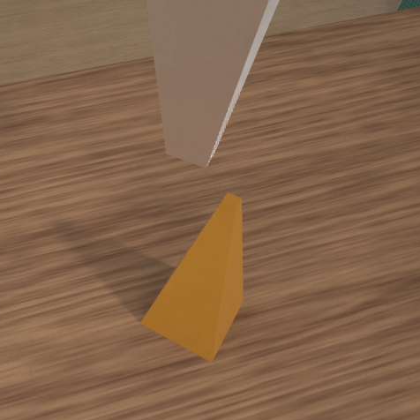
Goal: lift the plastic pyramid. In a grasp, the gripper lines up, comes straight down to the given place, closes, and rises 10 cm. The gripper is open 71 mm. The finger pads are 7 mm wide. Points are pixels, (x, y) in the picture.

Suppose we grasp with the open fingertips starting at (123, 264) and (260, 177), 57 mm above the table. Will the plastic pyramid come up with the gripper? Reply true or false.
false
